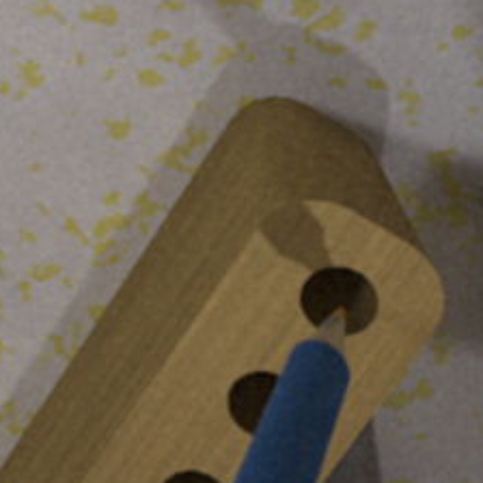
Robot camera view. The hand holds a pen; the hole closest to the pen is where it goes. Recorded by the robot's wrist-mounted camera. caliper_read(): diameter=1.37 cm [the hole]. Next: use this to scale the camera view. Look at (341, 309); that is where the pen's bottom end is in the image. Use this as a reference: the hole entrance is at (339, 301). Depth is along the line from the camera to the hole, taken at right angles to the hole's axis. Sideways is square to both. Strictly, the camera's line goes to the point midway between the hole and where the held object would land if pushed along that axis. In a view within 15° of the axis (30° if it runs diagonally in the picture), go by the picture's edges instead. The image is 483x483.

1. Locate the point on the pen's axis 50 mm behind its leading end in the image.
(282, 464)

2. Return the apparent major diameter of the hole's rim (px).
80 px

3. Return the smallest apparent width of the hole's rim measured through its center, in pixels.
69 px

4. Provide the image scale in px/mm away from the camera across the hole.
5.3

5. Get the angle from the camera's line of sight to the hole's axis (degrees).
31°

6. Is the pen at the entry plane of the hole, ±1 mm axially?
no

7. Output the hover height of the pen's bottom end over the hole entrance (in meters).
0.005 m

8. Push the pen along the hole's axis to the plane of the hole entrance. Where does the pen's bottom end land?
(336, 293)

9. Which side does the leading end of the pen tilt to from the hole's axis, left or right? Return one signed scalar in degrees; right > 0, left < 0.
17

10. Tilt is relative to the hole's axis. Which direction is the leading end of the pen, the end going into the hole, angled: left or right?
right

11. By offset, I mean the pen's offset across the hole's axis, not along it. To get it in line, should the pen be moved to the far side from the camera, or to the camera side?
To the far side from the camera, 2 mm.

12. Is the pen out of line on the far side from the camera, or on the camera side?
On the camera side, 2 mm.

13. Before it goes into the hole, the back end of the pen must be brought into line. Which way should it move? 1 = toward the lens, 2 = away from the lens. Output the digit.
2

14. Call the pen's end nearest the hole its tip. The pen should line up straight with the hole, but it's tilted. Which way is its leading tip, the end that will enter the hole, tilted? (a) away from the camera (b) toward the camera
a
